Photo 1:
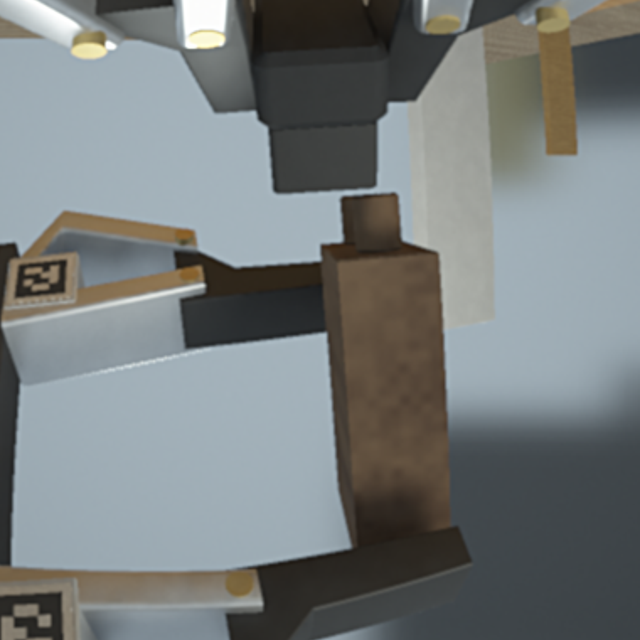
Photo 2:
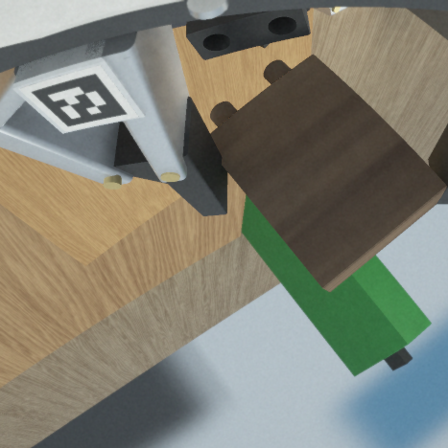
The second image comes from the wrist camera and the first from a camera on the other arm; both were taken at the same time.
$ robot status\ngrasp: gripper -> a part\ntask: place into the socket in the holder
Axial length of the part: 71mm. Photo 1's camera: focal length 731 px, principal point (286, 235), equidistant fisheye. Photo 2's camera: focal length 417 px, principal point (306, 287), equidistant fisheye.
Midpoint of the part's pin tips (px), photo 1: (366, 194)
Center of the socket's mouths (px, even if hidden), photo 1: (317, 135)
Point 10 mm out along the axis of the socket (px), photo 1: (318, 182)
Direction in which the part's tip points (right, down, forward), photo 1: [-0.08, -1.00, -0.05]
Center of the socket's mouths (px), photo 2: (249, 33)
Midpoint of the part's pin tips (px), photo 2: (246, 88)
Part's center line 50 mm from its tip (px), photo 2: (340, 189)
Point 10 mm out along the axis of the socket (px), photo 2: (250, 55)
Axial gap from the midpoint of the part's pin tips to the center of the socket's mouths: 16.5 mm
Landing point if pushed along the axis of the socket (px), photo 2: (243, 52)
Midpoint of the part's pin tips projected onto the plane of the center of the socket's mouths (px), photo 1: (366, 119)
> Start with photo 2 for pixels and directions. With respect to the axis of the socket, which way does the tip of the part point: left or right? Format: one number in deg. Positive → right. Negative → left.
-31.1
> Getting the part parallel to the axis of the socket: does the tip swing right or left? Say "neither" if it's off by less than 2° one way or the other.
Right
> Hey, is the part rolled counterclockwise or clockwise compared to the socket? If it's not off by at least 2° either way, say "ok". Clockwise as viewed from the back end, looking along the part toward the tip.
ok
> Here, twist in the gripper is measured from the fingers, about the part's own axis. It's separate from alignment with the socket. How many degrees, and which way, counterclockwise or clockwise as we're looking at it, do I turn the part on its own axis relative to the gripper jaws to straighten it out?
9.1 degrees clockwise
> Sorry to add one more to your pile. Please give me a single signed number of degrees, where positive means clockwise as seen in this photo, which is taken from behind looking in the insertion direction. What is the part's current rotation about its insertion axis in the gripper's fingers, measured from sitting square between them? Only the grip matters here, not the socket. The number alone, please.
-9.1
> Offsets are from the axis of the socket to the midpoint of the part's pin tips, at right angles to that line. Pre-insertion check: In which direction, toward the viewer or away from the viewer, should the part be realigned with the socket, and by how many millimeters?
Toward the viewer, 10.7 mm
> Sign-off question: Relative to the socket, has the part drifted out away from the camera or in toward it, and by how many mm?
Out away from the camera, 10.7 mm
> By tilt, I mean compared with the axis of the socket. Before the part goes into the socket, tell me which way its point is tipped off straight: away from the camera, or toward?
Away
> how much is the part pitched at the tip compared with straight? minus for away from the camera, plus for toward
-8.4°
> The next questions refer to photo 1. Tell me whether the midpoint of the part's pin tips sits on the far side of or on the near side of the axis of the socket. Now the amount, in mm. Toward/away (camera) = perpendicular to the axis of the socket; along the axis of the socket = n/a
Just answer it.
Far side, 5.9 mm
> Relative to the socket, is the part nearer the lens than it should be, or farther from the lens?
Farther
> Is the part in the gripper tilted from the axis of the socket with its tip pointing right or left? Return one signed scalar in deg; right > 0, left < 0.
-3.6
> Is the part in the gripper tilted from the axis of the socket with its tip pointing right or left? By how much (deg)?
Left, 3.6°
